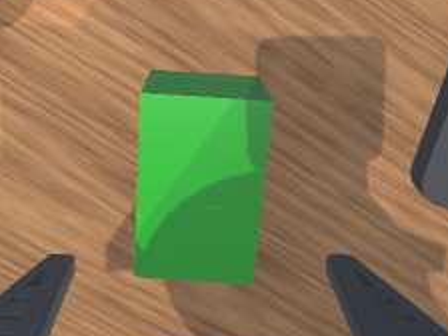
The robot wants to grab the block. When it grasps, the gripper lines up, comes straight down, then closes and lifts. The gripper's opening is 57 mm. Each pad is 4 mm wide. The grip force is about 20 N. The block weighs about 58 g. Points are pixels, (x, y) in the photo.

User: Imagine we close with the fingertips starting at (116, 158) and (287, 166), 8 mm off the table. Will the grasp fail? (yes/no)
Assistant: no
